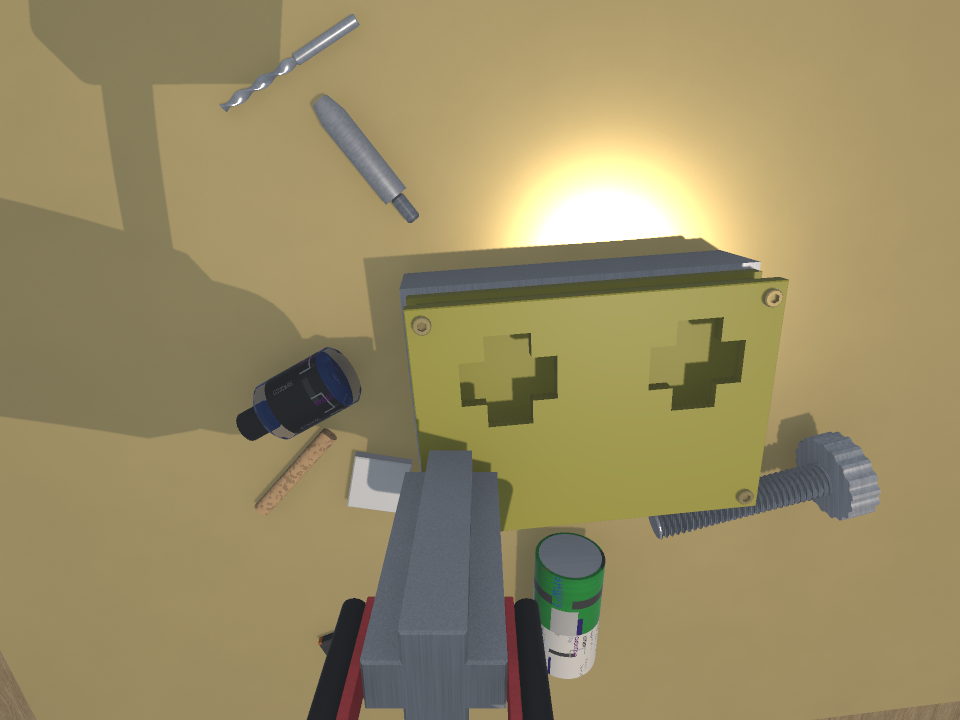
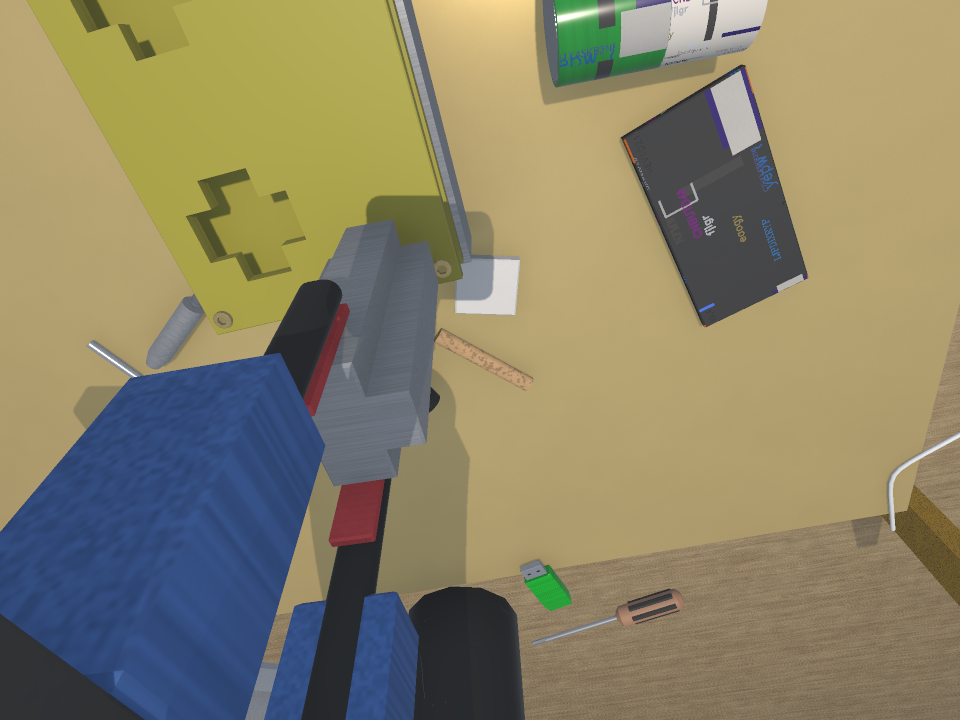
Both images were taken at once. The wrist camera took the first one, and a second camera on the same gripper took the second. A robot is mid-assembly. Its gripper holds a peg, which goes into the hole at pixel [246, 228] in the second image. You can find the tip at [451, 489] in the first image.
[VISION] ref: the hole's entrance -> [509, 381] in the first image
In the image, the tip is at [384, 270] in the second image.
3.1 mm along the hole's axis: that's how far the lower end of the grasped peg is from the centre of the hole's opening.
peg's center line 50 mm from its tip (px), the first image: [442, 597]
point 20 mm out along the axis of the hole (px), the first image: [517, 406]
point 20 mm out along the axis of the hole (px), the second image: [220, 249]
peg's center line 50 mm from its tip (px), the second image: [360, 359]
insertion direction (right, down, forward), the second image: [-0.01, -0.52, 0.86]
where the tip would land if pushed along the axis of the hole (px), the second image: [385, 266]
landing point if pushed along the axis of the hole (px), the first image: [451, 484]
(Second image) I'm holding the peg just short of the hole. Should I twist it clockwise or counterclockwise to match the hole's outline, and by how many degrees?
Counterclockwise, 3 degrees.
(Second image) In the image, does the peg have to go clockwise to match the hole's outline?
No.
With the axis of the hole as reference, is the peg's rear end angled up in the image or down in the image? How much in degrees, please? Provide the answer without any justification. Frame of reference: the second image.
down, 4°
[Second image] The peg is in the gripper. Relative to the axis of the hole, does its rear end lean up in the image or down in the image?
down
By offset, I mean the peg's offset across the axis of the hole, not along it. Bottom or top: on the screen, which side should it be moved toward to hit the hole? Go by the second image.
top
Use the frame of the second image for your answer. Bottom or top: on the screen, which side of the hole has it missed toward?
bottom
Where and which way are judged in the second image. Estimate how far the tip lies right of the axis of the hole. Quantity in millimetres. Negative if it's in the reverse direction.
43
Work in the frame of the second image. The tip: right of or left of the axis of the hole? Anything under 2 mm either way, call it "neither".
right
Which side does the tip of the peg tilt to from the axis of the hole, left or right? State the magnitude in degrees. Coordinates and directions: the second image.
left, 1°
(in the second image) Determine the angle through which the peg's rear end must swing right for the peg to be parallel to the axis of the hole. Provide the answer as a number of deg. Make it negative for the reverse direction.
-1
